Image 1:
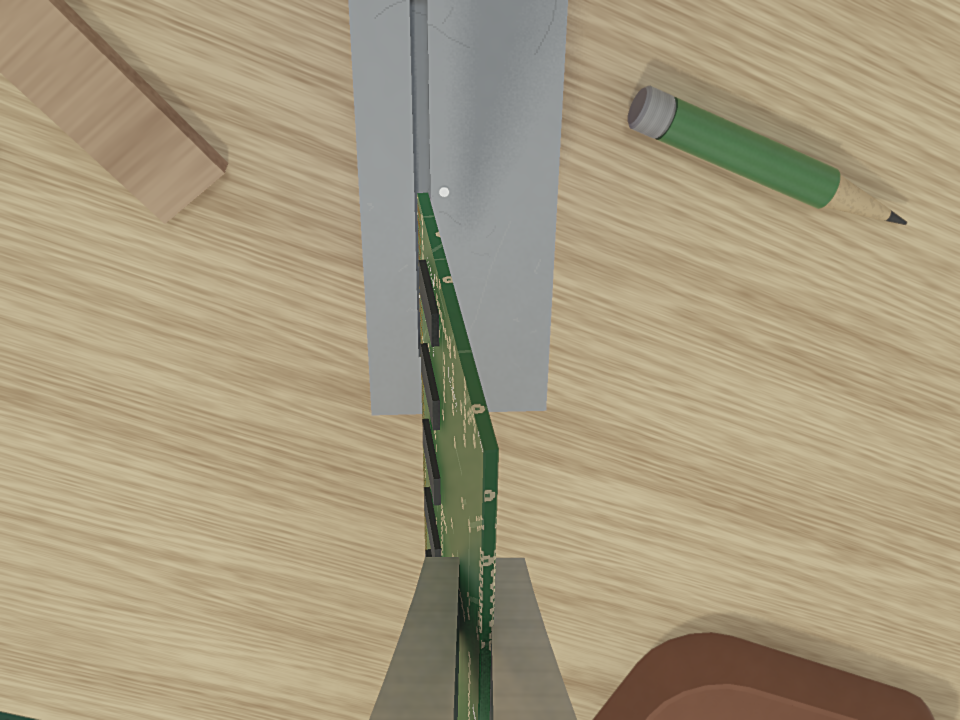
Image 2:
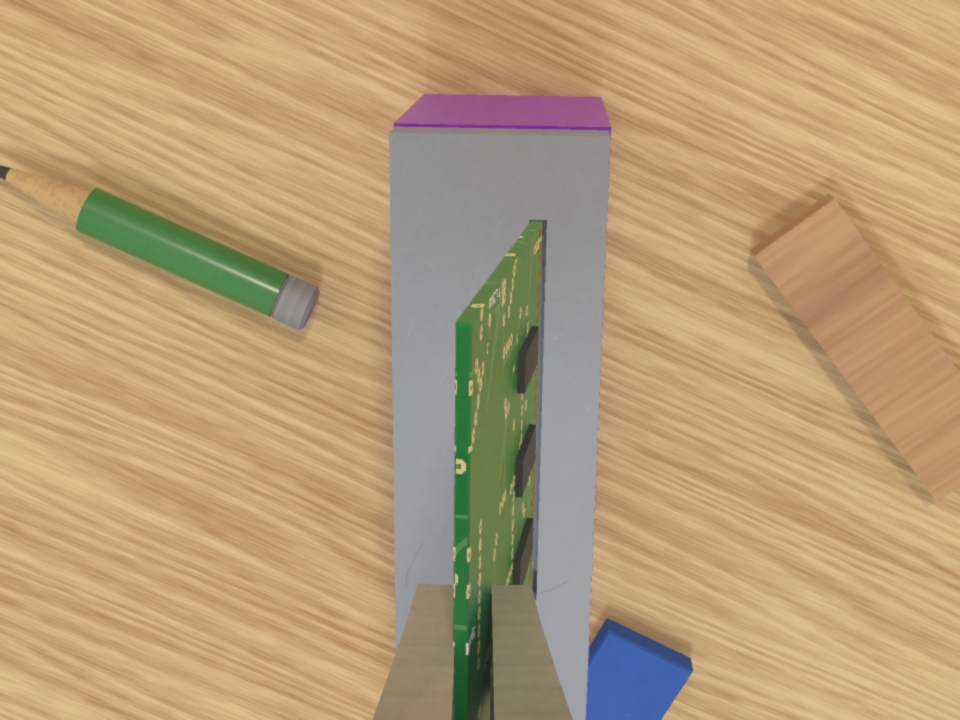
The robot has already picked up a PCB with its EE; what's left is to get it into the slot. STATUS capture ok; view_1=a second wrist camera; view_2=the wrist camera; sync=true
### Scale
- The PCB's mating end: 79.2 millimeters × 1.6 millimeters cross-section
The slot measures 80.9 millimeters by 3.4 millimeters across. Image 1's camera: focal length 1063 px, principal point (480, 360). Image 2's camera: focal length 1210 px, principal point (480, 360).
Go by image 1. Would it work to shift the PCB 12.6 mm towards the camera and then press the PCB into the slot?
No. Swing the PCB's rear end 5.8° left and 2.1° towards the camera, pivoting on its leading end. Then make that move, and guide it straight in.
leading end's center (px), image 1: (426, 410)
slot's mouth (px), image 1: (422, 191)
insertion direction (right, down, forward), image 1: [-0.06, -0.54, 0.84]
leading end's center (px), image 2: (529, 484)
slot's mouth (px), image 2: (533, 419)
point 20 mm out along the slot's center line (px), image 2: (530, 458)
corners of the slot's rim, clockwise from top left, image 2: (529, 220), (546, 220), (536, 599), (520, 599)
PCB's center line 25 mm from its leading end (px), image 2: (506, 555)
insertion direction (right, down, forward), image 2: [0.06, -0.31, 0.95]
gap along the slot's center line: 60.0 mm
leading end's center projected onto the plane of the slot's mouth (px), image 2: (536, 359)
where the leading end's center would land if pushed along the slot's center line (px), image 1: (421, 246)
